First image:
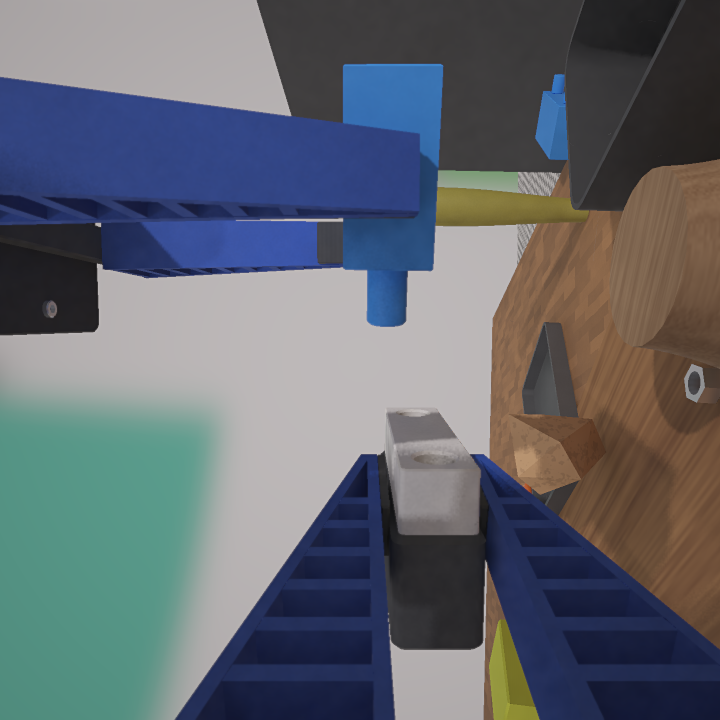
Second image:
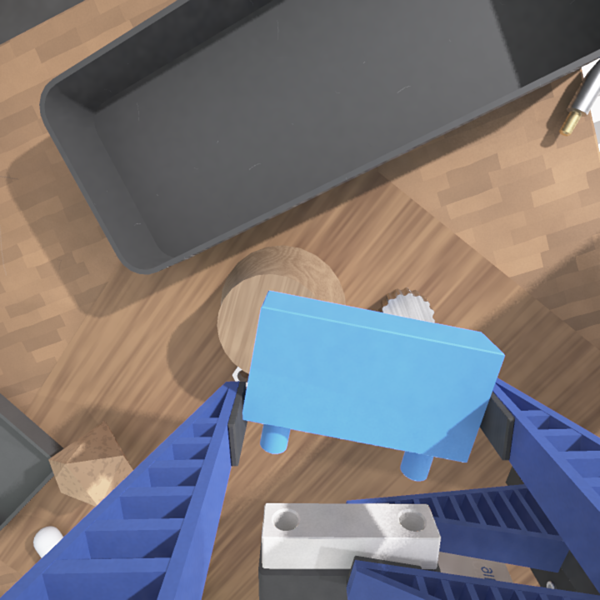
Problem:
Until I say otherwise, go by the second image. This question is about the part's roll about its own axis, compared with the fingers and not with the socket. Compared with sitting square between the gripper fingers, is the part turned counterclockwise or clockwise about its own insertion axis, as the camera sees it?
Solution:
Clockwise
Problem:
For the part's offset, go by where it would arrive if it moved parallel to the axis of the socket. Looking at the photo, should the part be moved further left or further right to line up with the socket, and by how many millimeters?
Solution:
Further right, 3 mm
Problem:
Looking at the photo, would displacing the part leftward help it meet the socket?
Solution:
No
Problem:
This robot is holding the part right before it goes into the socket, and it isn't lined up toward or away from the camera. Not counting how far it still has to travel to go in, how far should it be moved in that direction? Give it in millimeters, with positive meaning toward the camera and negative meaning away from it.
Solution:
-10 mm
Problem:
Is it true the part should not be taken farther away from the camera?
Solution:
No
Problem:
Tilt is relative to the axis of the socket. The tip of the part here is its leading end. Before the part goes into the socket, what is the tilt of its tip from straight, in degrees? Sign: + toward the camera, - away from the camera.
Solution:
+2°
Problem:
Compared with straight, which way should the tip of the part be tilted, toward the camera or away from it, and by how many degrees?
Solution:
Away from the camera, 2°
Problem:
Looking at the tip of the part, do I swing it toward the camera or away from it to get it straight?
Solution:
Away
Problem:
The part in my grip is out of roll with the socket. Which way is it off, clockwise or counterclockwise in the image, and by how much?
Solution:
Clockwise, by 2°.
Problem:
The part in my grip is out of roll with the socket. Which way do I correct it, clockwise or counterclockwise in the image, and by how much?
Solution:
Counterclockwise, by 2°.
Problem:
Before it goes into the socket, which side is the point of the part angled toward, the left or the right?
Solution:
It's angled toward the left.
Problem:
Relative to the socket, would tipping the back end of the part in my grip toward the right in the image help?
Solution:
No
